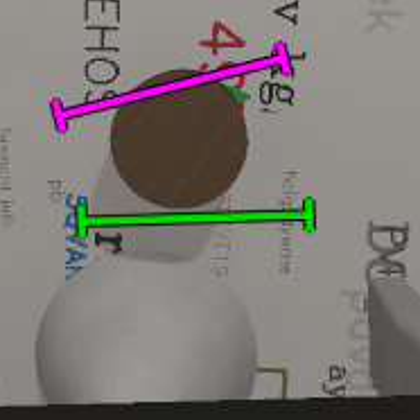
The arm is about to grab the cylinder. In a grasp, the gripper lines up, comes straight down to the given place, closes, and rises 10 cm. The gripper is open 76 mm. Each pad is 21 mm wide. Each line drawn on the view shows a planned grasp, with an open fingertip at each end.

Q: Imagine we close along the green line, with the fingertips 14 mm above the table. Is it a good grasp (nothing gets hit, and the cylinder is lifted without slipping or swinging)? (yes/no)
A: no
